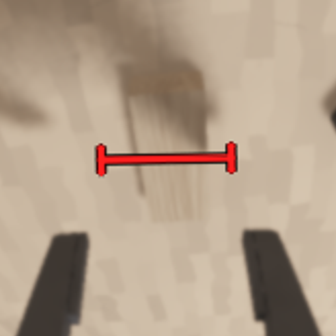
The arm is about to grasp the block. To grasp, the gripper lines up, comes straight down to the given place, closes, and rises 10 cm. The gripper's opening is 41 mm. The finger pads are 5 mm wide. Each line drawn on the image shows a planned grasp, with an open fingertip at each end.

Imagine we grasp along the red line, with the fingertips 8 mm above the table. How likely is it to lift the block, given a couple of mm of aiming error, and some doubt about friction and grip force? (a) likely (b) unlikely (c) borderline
a
